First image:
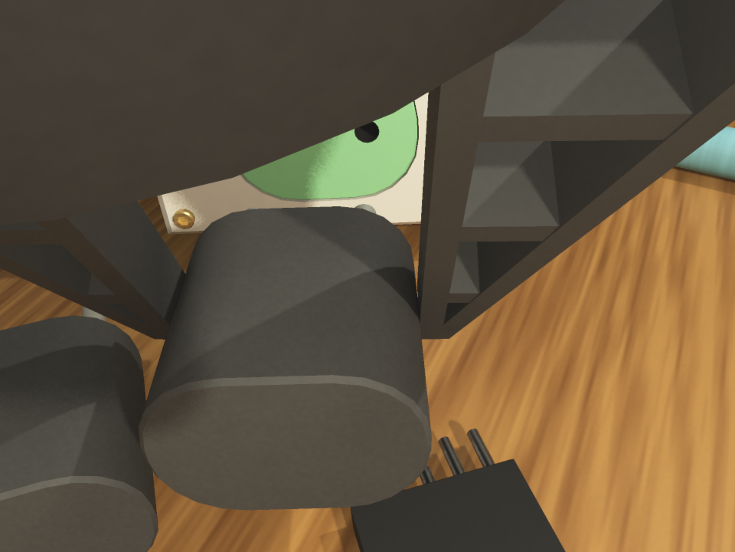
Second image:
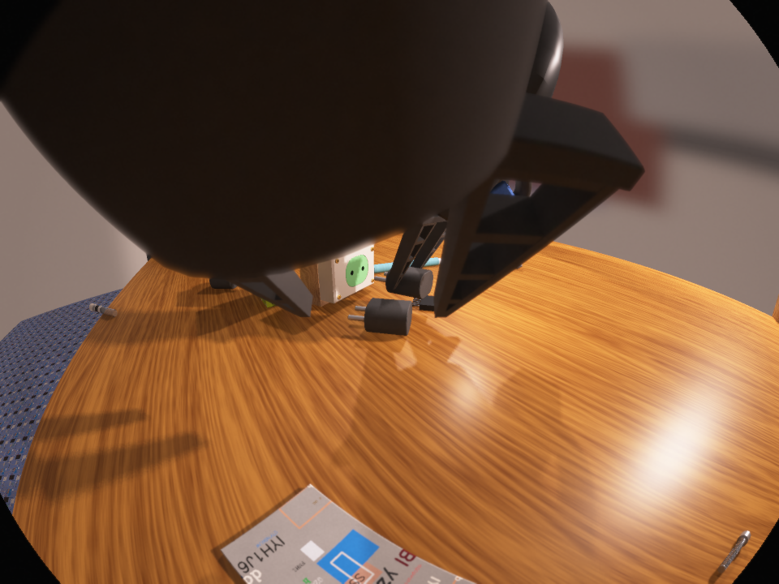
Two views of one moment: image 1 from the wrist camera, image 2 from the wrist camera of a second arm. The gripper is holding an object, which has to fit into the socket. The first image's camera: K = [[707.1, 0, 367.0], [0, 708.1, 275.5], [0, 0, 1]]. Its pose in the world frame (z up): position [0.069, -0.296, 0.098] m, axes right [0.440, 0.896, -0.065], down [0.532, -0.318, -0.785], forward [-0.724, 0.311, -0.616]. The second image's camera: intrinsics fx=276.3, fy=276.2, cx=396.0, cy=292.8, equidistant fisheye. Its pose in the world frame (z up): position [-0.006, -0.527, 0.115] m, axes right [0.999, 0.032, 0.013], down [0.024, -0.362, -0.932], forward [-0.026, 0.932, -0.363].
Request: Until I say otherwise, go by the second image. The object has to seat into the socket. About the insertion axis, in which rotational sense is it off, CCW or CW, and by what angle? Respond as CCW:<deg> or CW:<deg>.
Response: CW:2
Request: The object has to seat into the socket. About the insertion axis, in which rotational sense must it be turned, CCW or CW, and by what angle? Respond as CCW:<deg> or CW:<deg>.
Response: CCW:2
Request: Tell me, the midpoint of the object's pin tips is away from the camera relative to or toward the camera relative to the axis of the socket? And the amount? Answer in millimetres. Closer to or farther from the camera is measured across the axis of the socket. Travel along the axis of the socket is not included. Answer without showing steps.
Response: Away, 0.5 mm
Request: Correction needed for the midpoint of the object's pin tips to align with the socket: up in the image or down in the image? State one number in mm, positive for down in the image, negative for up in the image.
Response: -1.3
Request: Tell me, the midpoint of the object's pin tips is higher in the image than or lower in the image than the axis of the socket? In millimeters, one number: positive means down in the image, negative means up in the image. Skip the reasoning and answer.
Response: 1.3
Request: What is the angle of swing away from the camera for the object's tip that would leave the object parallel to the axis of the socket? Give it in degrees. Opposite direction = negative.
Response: 2
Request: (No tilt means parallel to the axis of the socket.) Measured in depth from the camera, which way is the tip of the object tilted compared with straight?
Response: Toward the camera
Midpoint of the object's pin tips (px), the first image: (309, 214)
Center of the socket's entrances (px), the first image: (320, 133)
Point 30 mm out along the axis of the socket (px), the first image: (307, 214)
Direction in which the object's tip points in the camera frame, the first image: [-0.01, -0.62, 0.78]
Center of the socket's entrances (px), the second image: (357, 270)
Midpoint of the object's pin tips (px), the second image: (379, 276)
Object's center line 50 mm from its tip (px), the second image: (426, 284)
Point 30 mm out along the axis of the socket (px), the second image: (381, 275)
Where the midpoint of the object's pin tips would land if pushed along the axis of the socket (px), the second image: (357, 271)
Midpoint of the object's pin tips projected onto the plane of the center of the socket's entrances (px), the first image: (321, 139)
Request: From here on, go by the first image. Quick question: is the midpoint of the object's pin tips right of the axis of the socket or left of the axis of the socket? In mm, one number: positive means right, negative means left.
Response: 0.3
